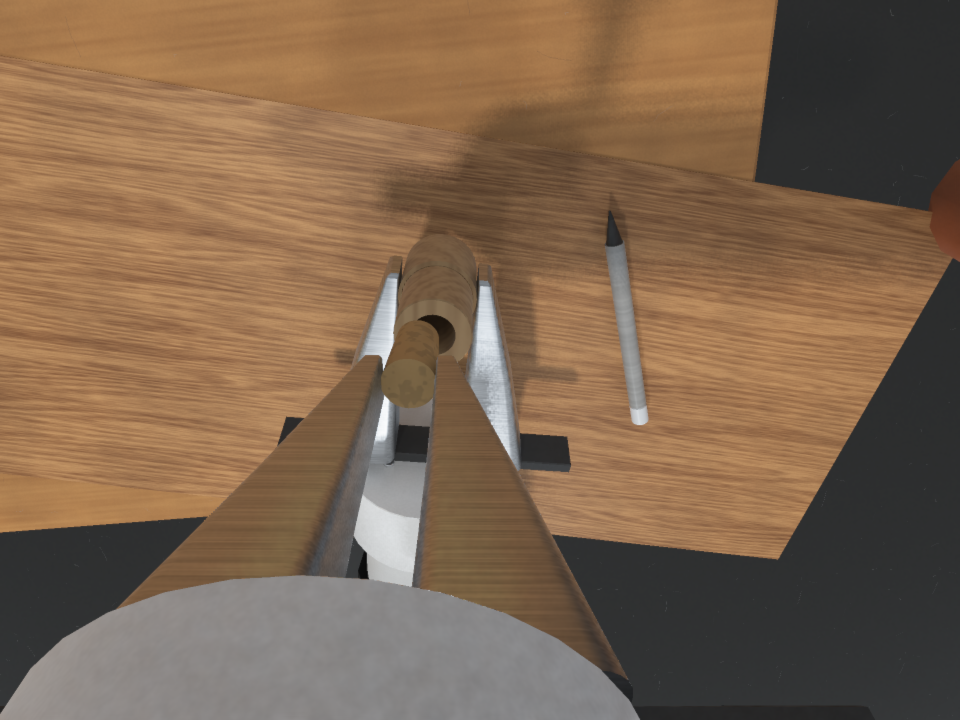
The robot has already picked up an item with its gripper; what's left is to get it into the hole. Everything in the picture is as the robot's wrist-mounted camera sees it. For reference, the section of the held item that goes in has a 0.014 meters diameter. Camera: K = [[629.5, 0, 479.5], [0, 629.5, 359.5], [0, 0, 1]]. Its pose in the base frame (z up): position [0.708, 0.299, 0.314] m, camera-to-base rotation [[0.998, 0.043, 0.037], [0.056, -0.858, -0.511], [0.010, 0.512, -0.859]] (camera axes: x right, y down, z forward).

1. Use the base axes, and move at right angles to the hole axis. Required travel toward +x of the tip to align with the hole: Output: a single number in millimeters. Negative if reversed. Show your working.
Move to the right ≈ 4.4 mm, along [0.99, -0.11, 0.00]
Move further from the camera ≈ 4.4 mm, along [-0.11, -0.99, 0.03]
x: 4.4 × 0.99 + 4.4 × -0.11 = 3.9 mm
Answer: 3.9

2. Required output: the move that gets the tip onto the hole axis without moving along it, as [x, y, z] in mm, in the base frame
[3.8, -4.9, 0.1]

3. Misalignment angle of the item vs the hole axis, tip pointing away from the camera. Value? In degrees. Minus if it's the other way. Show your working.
Tip at [418, 339]
20 mm back along its center line: [411, 370]
If it were straight, that would be at [412, 373]
The difference has a component of 2.5 px nearer to the camera
At about 3.15 px/mm, that's 2.5 / 3.15 = 0.8 mm
Its tail end leans asin(0.8 / 20) = 2° that way, so its tip points further from the camera
Answer: 2

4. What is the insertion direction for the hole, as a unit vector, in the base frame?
[0.00, -0.03, -1.00]

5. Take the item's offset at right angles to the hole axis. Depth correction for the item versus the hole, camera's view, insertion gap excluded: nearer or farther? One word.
farther

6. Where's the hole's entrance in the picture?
[432, 335]

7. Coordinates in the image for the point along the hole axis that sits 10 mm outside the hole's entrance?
[431, 350]

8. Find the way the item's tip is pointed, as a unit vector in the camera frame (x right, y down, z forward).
[0.00, -0.45, 0.89]

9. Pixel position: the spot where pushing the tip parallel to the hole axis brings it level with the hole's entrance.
[421, 321]
